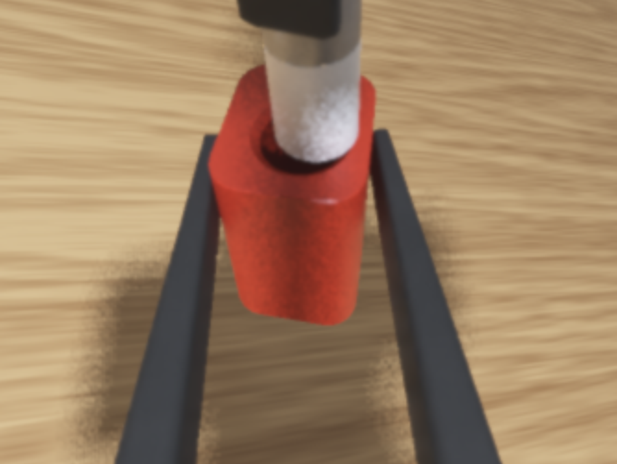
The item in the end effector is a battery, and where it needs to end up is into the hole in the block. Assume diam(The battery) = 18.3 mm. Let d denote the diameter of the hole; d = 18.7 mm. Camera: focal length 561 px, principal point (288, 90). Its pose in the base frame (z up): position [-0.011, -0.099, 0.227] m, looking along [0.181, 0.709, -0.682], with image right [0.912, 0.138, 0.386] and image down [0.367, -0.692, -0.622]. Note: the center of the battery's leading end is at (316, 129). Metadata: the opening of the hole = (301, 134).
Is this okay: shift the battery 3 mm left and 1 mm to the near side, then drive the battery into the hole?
Yes. It's already straight, so go ahead.
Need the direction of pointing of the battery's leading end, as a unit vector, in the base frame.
[0.45, 0.03, -0.89]
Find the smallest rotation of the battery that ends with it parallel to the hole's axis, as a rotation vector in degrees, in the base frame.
[-1, 1, -1]
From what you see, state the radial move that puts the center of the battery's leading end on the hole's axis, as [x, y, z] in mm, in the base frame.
[-2.9, -1.6, -1.4]
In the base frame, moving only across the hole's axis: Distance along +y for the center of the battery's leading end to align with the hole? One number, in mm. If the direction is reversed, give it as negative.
-2
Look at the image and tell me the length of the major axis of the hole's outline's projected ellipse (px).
85
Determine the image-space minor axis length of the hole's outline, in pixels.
64
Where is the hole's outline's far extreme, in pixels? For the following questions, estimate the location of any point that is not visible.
(300, 104)
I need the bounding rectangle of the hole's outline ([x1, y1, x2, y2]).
[258, 104, 343, 168]
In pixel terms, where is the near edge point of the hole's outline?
(301, 168)
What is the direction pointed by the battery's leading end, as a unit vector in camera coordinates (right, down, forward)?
[0.07, 0.70, 0.71]
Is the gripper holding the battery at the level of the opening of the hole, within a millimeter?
Yes
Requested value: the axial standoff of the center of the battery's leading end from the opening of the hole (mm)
0
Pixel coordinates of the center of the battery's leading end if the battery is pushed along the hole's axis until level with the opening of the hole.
(316, 130)
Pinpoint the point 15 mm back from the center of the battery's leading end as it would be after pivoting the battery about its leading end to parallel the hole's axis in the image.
(315, 79)
